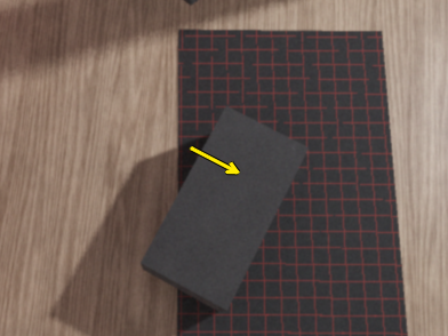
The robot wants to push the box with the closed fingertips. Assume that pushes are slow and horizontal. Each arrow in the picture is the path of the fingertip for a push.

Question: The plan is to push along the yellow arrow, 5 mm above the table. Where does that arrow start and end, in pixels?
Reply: From (191, 148) to (237, 172)

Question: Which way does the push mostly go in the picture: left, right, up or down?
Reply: right

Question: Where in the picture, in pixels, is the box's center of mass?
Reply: (222, 211)

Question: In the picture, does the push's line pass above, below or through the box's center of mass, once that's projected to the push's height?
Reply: Above it

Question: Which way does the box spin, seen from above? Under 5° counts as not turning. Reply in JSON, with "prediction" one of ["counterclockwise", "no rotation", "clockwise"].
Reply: {"prediction": "clockwise"}
